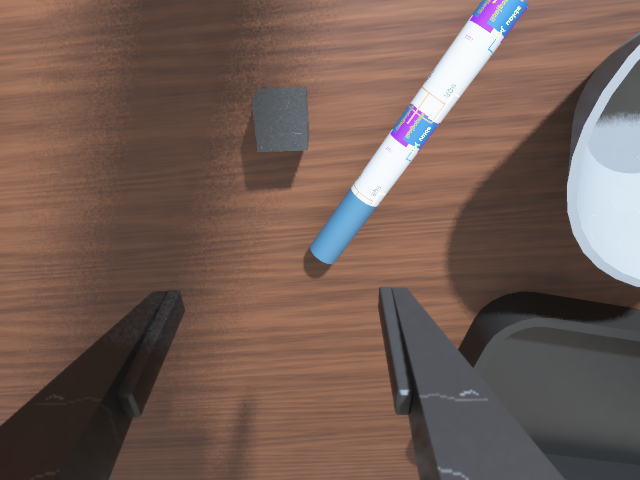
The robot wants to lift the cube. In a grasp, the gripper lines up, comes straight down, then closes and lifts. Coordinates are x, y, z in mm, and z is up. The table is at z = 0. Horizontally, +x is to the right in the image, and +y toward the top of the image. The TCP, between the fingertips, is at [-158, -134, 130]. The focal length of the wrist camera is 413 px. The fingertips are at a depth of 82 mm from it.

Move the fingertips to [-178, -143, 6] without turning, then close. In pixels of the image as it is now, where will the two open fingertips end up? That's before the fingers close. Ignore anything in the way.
[219, 140] and [303, 138]

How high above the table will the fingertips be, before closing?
6 mm

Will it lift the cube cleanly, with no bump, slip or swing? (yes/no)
no

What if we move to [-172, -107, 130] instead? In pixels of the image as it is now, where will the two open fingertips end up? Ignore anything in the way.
[65, 176] and [302, 170]

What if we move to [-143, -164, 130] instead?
[266, 396] and [430, 395]

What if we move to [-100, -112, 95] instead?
[445, 135] and [609, 131]

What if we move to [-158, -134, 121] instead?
[194, 273] and [373, 270]

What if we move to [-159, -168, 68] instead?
[243, 261] and [349, 260]

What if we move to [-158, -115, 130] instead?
[164, 216] and [386, 212]

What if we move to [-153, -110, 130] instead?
[185, 189] and [416, 184]

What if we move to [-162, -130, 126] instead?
[164, 273] and [358, 270]
